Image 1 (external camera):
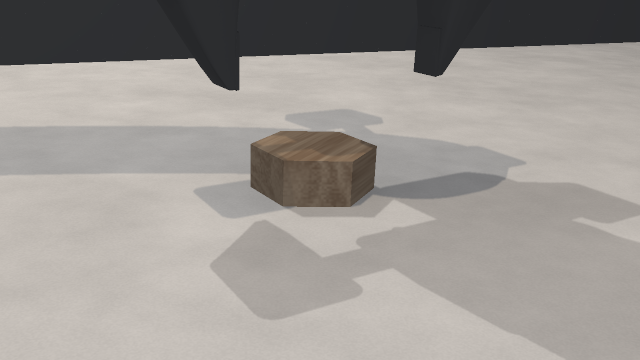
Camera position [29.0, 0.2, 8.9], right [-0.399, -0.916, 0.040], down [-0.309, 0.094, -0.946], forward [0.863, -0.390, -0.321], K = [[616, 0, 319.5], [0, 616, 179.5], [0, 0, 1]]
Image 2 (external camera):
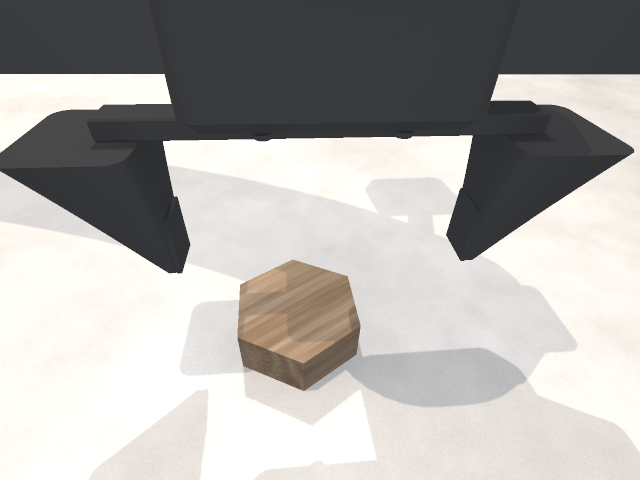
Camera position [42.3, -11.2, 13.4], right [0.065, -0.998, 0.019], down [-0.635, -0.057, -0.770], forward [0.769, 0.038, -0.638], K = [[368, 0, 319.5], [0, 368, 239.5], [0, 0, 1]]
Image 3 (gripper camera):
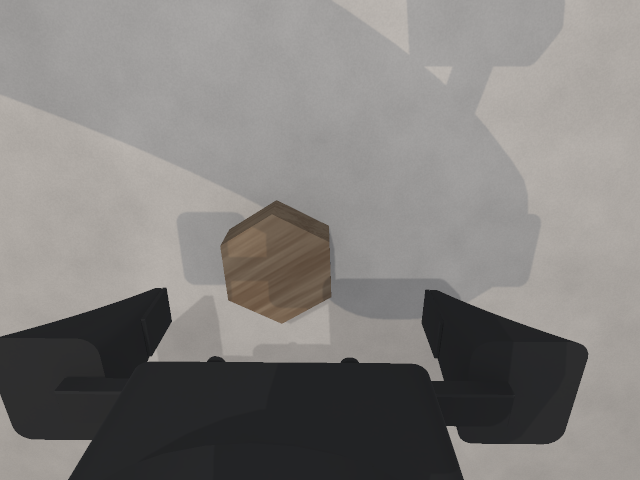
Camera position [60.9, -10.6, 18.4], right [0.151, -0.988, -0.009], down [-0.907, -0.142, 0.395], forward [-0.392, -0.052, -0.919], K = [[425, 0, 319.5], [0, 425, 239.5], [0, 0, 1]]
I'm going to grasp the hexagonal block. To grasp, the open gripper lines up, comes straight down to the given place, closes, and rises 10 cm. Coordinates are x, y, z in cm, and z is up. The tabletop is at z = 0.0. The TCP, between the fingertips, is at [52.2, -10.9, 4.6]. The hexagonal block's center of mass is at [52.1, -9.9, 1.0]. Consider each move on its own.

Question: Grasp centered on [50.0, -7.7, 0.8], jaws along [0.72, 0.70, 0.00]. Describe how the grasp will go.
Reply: It slips out as the fingers close.

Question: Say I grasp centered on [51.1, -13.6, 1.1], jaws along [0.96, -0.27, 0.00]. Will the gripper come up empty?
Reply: Yes

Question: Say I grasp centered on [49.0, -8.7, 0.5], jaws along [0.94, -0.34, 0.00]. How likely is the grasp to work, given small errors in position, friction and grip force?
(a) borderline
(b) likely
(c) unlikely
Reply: c

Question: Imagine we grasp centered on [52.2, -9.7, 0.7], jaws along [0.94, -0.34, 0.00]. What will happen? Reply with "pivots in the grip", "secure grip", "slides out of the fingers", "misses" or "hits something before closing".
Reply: secure grip

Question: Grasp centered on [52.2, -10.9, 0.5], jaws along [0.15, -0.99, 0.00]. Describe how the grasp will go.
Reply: It's held firmly, and lifts cleanly.

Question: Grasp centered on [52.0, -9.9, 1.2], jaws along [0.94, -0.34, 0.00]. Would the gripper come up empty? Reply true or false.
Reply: false

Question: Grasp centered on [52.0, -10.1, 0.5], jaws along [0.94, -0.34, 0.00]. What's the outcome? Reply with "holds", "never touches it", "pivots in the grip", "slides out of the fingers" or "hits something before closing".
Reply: holds

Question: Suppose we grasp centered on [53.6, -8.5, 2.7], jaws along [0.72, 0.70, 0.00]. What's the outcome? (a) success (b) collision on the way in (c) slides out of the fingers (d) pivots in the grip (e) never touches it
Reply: e

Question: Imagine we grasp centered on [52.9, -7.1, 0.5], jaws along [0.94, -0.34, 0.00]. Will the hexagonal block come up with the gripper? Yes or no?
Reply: No

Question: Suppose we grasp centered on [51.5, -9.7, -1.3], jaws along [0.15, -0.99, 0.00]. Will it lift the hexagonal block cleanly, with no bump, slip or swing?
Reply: No.

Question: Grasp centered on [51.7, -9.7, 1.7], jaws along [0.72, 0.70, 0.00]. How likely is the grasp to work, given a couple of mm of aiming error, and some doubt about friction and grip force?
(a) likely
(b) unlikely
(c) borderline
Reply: c
